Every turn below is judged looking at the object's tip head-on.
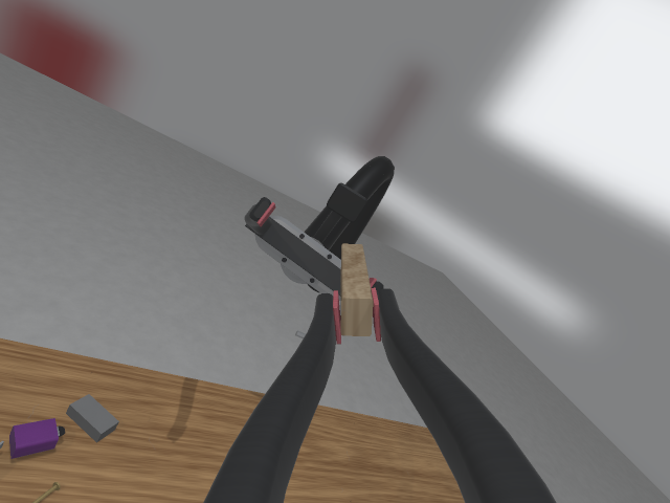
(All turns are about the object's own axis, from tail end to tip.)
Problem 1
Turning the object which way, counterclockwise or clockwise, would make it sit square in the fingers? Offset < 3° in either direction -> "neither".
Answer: clockwise
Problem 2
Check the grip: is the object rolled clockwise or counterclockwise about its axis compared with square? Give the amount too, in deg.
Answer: 6° counterclockwise
